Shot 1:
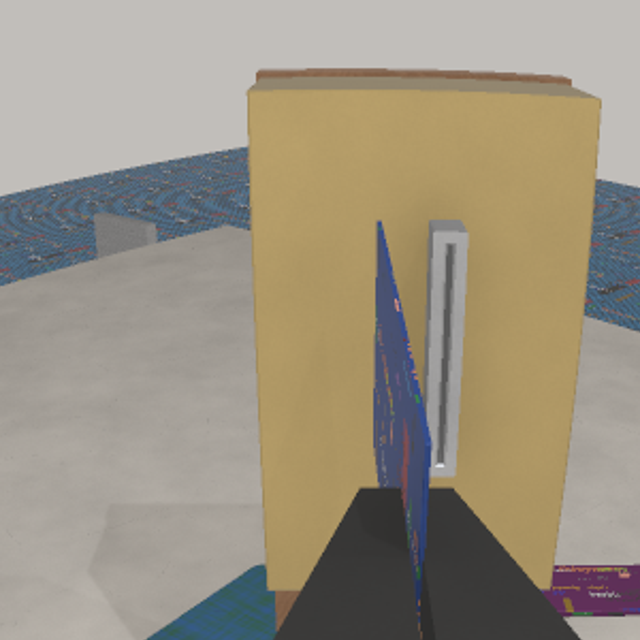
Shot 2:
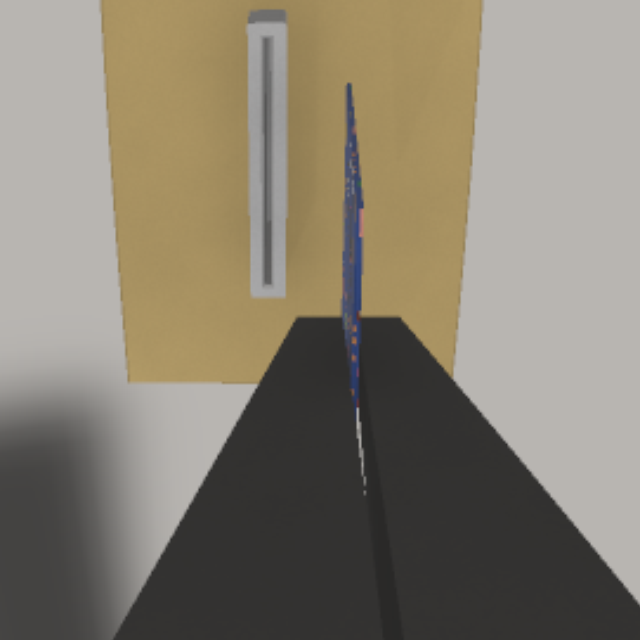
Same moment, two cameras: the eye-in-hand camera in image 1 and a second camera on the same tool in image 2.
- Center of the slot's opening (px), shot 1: [445, 360]
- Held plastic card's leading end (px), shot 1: [376, 335]
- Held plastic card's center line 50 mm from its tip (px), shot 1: [397, 462]
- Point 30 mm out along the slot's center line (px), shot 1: [459, 415]
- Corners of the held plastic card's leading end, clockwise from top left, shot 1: [376, 226], [381, 226], [376, 433], [372, 433]
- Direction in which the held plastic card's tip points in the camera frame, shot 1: [-0.04, -0.60, 0.80]
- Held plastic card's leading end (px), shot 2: [346, 213]
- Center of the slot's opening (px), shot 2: [267, 167]
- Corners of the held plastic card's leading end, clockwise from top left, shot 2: [346, 89], [351, 89], [345, 329], [341, 328]
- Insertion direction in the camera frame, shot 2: [0.00, -0.51, 0.86]
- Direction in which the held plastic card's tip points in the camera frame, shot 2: [0.04, -0.41, 0.91]
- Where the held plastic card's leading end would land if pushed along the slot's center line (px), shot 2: [344, 202]
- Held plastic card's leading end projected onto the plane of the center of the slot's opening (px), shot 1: [376, 327]
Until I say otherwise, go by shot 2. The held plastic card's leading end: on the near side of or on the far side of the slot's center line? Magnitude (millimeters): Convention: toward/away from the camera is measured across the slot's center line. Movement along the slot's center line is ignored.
Far side, 8.9 mm
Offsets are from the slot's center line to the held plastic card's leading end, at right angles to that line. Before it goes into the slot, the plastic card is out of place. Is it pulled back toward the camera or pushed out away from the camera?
Pushed out
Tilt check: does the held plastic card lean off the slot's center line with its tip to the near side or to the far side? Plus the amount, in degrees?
Far side, 6 deg
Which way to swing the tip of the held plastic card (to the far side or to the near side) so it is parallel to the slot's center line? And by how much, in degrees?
Near side, 6 deg
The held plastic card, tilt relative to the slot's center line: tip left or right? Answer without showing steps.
Right
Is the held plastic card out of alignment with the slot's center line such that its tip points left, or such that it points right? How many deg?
Right, 2 deg
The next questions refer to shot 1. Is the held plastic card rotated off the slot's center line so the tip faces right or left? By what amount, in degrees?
Left, 1 deg
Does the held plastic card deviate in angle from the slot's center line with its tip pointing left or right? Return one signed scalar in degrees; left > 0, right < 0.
1
